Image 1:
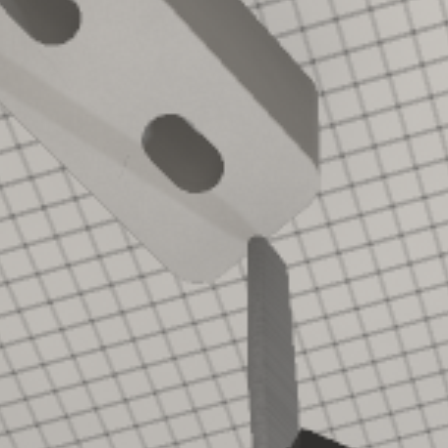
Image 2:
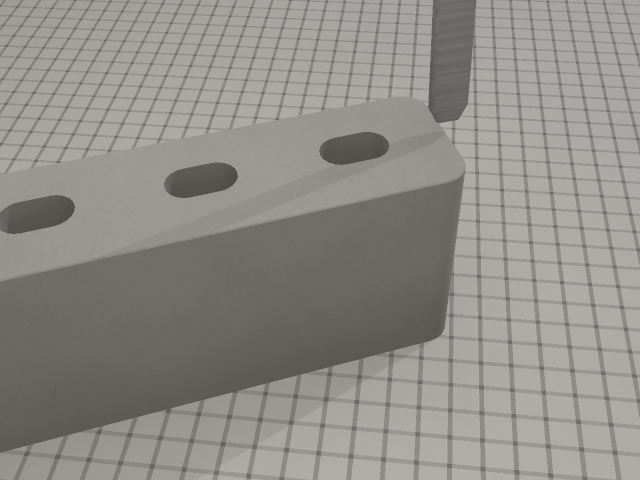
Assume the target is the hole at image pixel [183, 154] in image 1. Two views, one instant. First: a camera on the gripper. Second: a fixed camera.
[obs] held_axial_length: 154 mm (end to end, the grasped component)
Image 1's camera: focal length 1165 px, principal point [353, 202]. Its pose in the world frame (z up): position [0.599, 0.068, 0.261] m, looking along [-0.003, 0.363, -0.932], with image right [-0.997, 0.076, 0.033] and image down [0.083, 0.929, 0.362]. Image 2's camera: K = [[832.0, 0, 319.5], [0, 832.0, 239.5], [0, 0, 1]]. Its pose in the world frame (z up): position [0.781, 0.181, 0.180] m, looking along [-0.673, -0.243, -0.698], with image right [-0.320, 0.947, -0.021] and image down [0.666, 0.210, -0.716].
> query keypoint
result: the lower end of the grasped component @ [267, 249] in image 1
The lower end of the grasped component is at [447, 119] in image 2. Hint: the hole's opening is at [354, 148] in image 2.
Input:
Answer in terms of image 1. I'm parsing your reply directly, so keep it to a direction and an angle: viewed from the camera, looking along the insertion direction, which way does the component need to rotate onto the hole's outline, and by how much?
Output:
counterclockwise 4°

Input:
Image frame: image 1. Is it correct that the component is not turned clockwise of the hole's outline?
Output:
No

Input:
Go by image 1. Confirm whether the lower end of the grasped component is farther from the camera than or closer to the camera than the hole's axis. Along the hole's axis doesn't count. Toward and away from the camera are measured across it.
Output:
farther

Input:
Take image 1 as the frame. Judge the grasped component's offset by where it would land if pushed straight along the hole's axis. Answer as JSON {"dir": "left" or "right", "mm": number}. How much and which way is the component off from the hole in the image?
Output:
{"dir": "right", "mm": 18.7}

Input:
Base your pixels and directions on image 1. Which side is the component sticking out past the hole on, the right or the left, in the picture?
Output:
right

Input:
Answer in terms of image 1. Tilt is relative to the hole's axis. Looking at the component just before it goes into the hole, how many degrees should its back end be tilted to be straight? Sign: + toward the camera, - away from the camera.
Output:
-3°

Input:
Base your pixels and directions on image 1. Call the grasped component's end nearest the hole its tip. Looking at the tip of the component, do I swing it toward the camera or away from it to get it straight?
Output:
Toward
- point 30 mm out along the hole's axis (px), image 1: [164, 213]
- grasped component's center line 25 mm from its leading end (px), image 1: [269, 301]
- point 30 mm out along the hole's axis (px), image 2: [355, 37]
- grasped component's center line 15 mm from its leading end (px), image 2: [450, 64]
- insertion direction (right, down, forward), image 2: [0.02, 0.72, 0.70]
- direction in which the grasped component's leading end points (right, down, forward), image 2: [0.05, 0.76, 0.65]
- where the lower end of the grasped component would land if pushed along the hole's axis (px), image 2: [446, 129]
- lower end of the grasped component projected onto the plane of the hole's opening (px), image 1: [268, 242]

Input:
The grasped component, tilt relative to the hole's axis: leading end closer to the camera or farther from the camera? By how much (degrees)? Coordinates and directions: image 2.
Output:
4° closer

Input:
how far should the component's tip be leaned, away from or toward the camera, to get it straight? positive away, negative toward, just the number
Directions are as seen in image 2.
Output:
+4°
